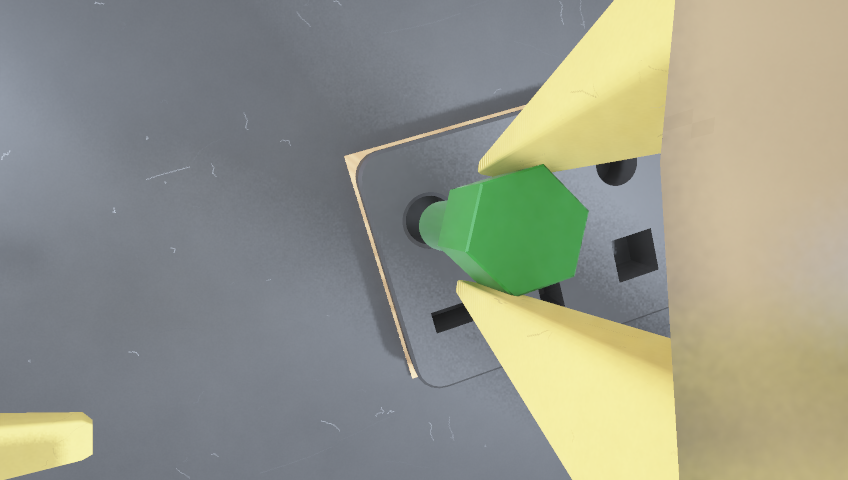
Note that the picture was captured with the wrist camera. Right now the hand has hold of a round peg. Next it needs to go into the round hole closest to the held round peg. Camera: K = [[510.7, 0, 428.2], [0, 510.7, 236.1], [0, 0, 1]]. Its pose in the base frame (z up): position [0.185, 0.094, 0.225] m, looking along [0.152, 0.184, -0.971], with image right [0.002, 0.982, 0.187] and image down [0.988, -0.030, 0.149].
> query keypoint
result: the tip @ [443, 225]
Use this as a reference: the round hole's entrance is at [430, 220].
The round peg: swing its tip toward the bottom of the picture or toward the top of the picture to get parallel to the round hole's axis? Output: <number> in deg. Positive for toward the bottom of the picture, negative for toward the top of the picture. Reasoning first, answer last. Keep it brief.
Tip at [443, 225]
50 mm back along its center line: [484, 228]
If it were straight, that would be at [481, 248]
The difference has a component of 20.2 px toward the top of the picture
At about 3.53 px/mm, that's 20.2 / 3.53 = 5.7 mm
Its back end leans asin(5.7 / 50) = 7° that way, so its tip points toward the bottom of the picture
Answer: -7
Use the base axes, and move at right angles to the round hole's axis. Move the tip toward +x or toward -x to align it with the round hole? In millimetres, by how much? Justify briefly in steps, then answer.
Move to the right ≈ -2.2 mm, along [0.00, 1.00, 0.00]
Move toward the bottom of the picture ≈ -0.5 mm, along [1.00, 0.00, 0.00]
x: -2.2 × 0.0 + -0.5 × 1.0 = -0.5 mm
Answer: -x, 0.5 mm
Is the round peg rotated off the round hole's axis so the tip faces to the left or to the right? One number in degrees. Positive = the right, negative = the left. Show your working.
Tip at [443, 225]
50 mm back along its center line: [484, 228]
If it were straight, that would be at [481, 248]
The difference has a component of 3.6 px to the right
At about 3.44 px/mm, that's 3.6 / 3.44 = 1.0 mm
Its back end leans asin(1.0 / 50) = 1° that way, so its tip points to the left
Answer: -1
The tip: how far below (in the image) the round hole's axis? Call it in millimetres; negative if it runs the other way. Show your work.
Tip at [443, 225], round hole at [430, 220]
Gap along the axis ≈ 13.0 mm
Pushed straight in, it lands at [436, 221]
Its miss has a component of 1.1 px toward the bottom of the picture
Scale that way ≈ 2.49 px/mm
Offset = 1.1 / 2.49 = 0.4 mm
Answer: +0.4
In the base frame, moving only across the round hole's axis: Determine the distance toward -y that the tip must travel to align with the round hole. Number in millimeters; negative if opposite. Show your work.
Move to the right ≈ -2.2 mm, along [0.00, 1.00, 0.00]
Move toward the bottom of the picture ≈ -0.5 mm, along [1.00, 0.00, 0.00]
y: -2.2 × 1.0 + -0.5 × 0.0 = -2.2 mm
Answer: +2.2
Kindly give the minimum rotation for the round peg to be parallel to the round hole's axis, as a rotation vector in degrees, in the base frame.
[1, 7, 0]
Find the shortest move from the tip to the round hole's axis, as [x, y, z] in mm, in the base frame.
[-0.5, -2.2, 0.0]
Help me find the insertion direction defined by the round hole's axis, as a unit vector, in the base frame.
[0.00, 0.00, -1.00]
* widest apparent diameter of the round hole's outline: 49 px
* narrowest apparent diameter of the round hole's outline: 48 px
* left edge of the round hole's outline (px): [406, 221]
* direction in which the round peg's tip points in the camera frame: [-0.21, -0.03, 0.98]
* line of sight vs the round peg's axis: 14 degrees
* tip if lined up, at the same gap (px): [437, 224]
